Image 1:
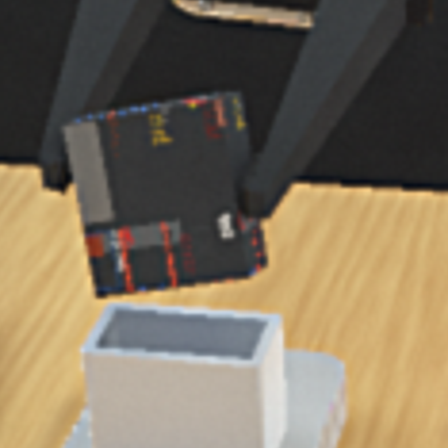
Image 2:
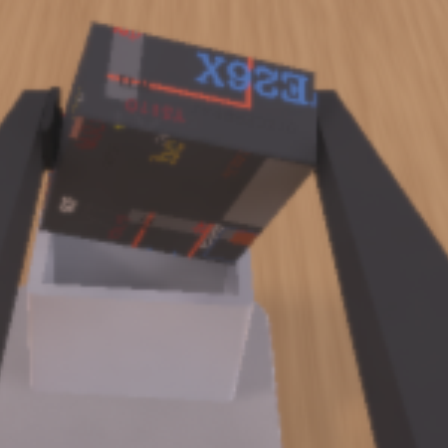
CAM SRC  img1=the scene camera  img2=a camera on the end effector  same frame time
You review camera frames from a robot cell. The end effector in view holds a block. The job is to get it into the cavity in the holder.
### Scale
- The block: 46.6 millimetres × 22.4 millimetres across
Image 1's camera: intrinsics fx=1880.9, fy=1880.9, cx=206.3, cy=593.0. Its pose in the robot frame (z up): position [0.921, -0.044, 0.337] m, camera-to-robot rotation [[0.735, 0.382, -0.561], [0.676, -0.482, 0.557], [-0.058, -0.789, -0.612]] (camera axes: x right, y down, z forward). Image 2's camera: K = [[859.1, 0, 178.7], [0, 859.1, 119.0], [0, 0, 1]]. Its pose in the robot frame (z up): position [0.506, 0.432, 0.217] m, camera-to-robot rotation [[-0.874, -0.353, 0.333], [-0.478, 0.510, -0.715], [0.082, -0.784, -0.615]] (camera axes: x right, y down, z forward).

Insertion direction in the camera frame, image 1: [0.06, 0.79, 0.61]
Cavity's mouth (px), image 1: [182, 333]
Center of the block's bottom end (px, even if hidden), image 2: [142, 206]
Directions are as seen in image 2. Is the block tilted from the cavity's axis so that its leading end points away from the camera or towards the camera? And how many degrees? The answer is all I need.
19° away
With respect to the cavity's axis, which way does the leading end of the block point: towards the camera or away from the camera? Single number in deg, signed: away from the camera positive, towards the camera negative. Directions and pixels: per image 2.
19
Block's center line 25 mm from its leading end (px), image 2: [169, 155]
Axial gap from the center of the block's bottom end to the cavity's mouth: 17 mm
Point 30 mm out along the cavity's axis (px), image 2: [150, 163]
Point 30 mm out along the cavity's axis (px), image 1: [175, 241]
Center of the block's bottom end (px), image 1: [182, 282]
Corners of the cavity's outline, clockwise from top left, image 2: [53, 214], [235, 226], [239, 295], [41, 283]
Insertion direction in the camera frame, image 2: [-0.08, 0.78, 0.62]
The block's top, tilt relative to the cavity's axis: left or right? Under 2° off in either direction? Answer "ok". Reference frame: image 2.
Right
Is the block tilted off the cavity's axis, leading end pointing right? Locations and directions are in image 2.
No
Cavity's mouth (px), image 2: [143, 253]
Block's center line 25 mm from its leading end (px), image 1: [167, 196]
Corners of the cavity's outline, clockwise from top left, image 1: [116, 308], [269, 319], [251, 359], [93, 347]
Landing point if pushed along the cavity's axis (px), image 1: [186, 332]
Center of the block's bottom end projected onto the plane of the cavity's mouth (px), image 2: [138, 254]
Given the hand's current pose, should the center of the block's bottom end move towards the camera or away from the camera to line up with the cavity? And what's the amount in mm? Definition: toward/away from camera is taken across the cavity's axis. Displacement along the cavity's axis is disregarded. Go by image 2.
0 mm
